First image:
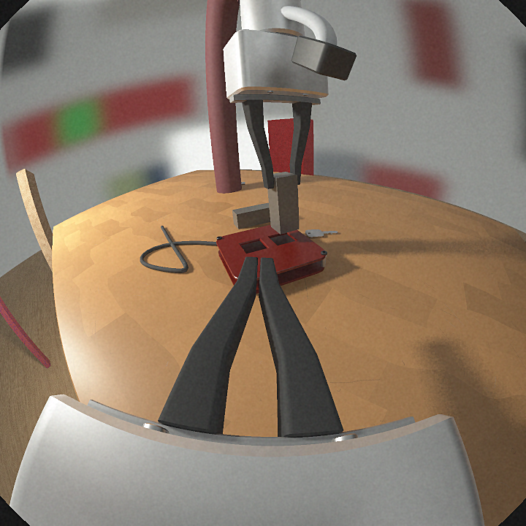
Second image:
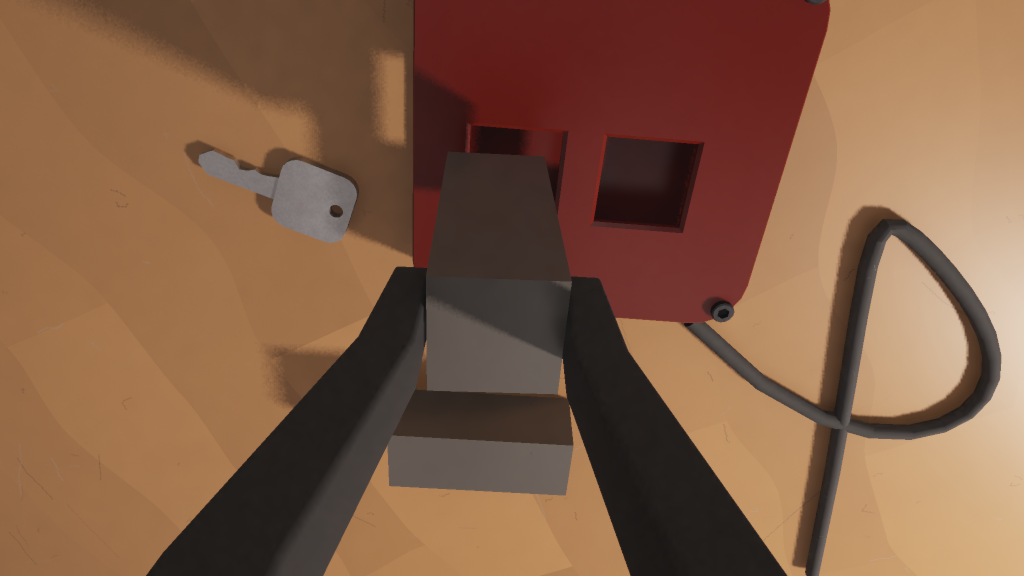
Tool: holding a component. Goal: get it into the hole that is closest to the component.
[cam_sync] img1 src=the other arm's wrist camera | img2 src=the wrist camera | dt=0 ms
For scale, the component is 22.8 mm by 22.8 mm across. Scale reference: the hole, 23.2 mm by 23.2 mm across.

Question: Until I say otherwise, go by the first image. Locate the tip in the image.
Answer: [284, 227]
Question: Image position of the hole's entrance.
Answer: [282, 238]
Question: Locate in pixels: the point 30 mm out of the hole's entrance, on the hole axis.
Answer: [281, 212]
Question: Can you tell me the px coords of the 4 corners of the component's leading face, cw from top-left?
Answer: [270, 226], [288, 222], [299, 229], [280, 234]
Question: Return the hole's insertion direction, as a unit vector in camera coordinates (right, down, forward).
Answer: [0.06, 0.84, 0.54]
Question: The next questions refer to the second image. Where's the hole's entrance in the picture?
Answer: [513, 174]
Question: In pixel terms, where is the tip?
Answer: [494, 199]
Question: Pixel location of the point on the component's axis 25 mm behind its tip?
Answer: [494, 245]
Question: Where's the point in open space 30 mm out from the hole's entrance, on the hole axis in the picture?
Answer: [512, 224]
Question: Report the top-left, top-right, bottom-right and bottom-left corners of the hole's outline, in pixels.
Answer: [470, 126], [563, 134], [553, 219], [466, 212]
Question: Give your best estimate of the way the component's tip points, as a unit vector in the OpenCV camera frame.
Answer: [-0.03, -0.51, 0.86]
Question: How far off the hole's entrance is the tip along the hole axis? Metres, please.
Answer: 0.010 m
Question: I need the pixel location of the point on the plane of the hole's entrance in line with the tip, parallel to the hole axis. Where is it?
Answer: [495, 183]
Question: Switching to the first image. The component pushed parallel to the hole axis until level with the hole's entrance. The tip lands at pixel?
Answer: [285, 236]
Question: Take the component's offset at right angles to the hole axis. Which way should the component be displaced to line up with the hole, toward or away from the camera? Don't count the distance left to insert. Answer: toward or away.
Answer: toward
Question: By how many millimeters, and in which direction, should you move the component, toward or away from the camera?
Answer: 4 mm toward the camera
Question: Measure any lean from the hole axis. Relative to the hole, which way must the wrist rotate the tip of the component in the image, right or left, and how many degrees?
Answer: Left, 2 degrees
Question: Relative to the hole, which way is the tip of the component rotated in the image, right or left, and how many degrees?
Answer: Right, 2 degrees
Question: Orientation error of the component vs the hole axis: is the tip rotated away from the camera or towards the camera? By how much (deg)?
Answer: 1° away
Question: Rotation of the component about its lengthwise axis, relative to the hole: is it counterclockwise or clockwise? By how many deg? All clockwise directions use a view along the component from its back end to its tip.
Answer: 1° counterclockwise
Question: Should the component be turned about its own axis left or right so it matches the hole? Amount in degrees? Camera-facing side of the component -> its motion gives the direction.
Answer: 1° left
